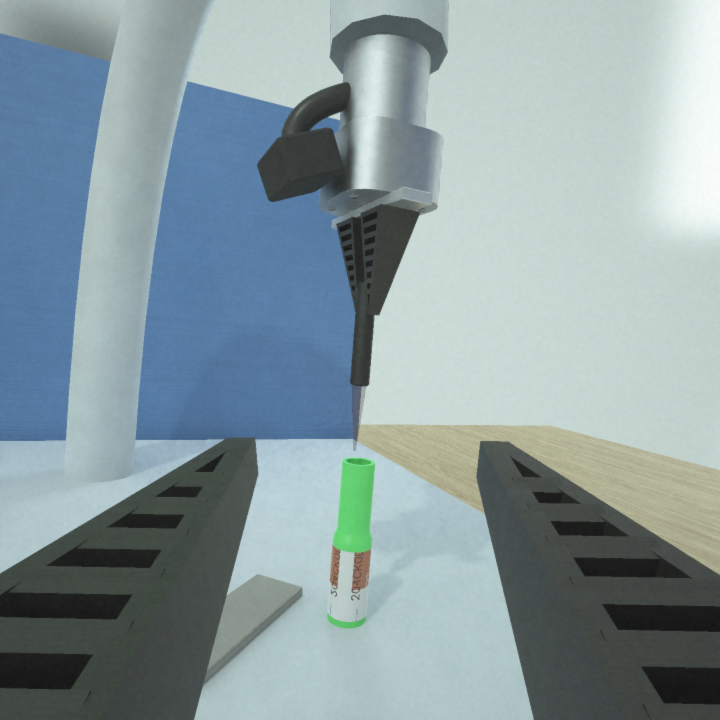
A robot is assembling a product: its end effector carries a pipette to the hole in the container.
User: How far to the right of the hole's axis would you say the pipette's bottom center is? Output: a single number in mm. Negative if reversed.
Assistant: -3.2
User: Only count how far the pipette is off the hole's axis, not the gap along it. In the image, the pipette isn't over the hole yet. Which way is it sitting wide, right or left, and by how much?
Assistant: Left, 3.2 mm
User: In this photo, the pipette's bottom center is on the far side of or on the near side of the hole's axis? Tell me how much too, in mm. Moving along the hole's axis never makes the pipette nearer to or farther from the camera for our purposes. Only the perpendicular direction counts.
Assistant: Hard to tell from this view: probably between 8.0 mm to the near side and 3.0 mm to the far side. A closer look or another angle would help.
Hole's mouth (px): (358, 461)
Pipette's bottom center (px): (354, 450)
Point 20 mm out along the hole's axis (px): (361, 428)
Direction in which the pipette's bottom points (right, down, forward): [-0.08, 1.00, 0.04]
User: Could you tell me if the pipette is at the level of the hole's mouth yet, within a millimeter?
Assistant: No
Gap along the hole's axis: 6.7 mm
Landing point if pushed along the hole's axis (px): (353, 461)
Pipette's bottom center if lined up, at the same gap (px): (359, 450)
